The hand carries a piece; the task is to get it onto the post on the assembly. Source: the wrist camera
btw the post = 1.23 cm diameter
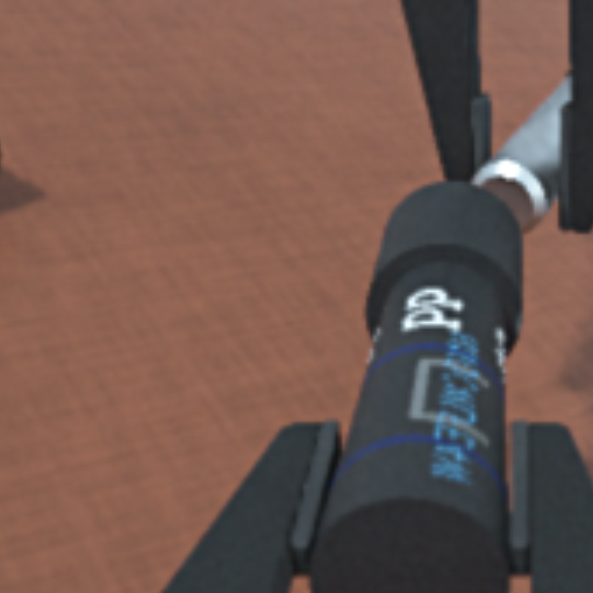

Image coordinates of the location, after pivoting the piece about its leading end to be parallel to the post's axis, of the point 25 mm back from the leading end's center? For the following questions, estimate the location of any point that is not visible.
(385, 324)

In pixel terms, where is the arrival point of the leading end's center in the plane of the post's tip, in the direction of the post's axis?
(489, 203)

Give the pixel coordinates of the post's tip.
(504, 203)

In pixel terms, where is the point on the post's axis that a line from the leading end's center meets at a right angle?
(468, 246)

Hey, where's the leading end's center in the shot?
(453, 245)

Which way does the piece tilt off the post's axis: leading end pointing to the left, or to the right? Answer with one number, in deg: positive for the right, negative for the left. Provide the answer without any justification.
-17

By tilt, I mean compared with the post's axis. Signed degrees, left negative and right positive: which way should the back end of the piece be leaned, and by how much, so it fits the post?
-17°

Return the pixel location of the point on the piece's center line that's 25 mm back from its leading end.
(442, 327)

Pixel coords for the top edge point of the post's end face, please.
(503, 175)

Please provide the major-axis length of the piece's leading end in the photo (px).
141 px

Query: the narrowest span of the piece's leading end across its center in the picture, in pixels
128 px
